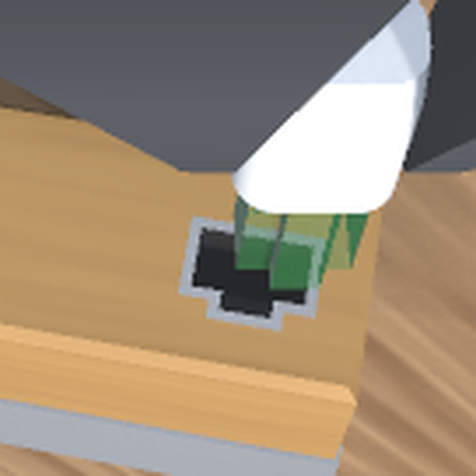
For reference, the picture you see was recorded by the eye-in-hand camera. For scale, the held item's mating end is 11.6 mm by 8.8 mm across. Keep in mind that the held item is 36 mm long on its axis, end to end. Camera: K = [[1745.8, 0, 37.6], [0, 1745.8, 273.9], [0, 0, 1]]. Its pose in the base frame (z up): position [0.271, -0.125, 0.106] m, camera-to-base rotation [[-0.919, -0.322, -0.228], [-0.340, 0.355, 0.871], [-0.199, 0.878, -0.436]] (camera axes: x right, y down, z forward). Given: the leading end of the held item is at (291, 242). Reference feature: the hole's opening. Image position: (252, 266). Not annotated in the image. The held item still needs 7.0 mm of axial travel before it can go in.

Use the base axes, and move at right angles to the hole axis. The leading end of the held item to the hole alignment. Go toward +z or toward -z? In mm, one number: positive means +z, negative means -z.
-0.2
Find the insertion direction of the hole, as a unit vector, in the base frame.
[-0.36, 0.93, 0.00]
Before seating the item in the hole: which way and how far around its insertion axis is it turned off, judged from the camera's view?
counterclockwise 11°
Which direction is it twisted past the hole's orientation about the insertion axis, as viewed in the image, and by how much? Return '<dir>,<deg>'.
counterclockwise,11
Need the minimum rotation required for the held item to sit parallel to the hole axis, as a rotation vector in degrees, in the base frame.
[-2, -1, 0]
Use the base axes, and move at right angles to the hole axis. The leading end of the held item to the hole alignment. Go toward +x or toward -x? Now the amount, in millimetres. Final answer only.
3.1 mm +x
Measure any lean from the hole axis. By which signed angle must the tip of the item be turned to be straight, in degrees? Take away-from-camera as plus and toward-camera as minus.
+2°
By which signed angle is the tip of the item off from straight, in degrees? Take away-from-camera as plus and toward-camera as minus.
-2°
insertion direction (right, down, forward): [0.01, 0.45, 0.89]
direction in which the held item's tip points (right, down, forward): [0.00, 0.48, 0.88]
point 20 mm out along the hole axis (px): (273, 172)
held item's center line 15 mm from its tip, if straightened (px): (310, 169)
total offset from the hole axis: 3.3 mm
